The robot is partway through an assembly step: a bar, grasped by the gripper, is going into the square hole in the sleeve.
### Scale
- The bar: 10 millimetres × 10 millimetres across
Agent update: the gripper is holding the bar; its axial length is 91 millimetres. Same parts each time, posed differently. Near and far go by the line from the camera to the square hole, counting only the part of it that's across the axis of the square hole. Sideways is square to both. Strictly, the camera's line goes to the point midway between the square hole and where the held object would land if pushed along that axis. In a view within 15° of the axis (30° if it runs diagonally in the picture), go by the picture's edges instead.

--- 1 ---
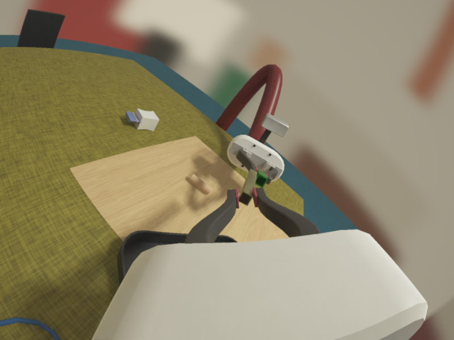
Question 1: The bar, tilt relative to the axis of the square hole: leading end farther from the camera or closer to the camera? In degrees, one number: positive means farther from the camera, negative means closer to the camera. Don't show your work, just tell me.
4
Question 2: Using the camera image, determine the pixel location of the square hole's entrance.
(260, 180)
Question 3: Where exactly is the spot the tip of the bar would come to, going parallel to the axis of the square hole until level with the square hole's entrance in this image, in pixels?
(252, 172)
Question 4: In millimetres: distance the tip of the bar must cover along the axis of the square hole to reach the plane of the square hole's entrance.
Can't tell exactly at this size: about 0 to 25 mm. A closer look would settle it.

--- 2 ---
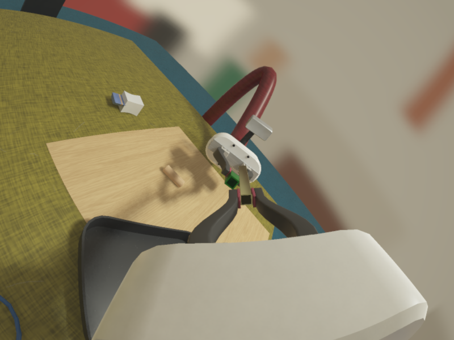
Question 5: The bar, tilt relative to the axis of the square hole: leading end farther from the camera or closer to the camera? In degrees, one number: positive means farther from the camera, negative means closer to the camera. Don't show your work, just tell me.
0
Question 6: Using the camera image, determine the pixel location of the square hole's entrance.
(231, 182)
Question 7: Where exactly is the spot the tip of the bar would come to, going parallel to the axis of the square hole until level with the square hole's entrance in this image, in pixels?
(242, 169)
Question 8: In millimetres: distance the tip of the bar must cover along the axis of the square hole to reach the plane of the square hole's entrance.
Can't tell exactly at this size: about 0 to 20 mm. A closer look would settle it.

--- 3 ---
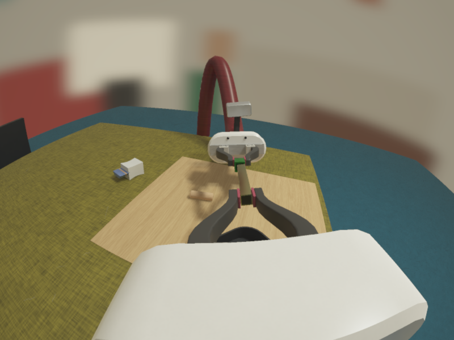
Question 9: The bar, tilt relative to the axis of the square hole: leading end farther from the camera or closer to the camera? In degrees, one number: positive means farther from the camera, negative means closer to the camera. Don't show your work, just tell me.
0
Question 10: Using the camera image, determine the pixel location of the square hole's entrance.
(239, 167)
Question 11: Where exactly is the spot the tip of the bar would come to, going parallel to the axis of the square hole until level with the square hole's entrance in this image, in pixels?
(240, 163)
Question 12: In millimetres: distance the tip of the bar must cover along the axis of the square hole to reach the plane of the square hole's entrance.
Can't tell exactly at this size: about 17 to 46 mm. A closer look would settle it.

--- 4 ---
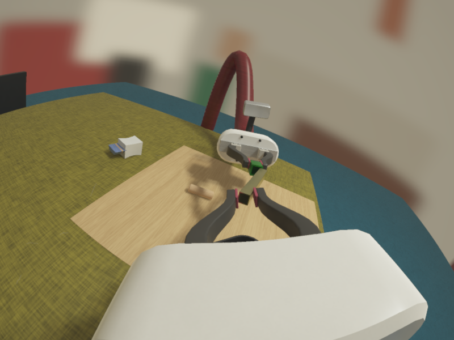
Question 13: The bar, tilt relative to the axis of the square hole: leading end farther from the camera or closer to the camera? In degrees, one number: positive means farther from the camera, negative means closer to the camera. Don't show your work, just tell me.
12
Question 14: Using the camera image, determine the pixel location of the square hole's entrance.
(256, 170)
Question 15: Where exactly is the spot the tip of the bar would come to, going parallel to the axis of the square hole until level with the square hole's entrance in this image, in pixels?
(262, 172)
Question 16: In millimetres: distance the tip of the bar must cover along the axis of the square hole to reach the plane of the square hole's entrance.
Can't tell exactly at this size: about 0 to 21 mm. A closer look would settle it.

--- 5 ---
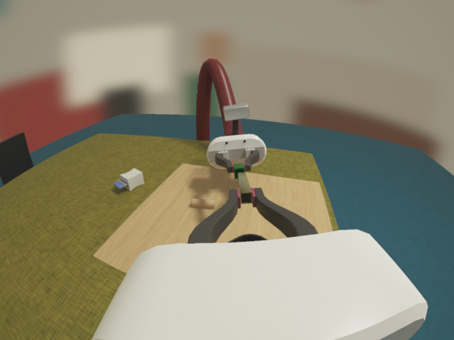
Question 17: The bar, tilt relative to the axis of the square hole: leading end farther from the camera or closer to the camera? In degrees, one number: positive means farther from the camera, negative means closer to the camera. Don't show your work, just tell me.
7
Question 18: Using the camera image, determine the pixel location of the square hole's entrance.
(239, 173)
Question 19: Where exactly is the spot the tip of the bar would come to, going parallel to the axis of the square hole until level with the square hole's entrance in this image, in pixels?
(241, 173)
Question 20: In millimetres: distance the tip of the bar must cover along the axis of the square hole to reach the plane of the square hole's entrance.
Can't tell exactly at this size: about 5 to 33 mm. A closer look would settle it.

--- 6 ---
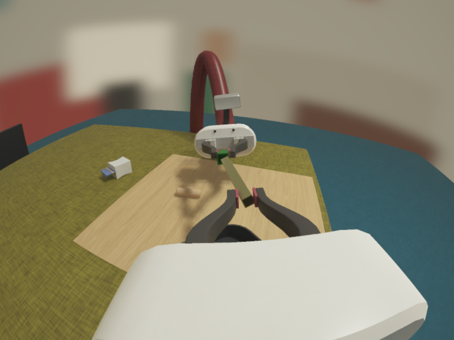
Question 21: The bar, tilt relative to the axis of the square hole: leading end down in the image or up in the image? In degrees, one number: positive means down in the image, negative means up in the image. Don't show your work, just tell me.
-7
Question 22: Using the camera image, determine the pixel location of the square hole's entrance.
(222, 159)
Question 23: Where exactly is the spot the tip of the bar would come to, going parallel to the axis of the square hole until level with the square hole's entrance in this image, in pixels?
(225, 159)
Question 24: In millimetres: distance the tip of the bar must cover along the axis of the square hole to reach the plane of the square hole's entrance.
Can't tell exactly from nearly end-on: about 1 to 27 mm. A look from the side would help.
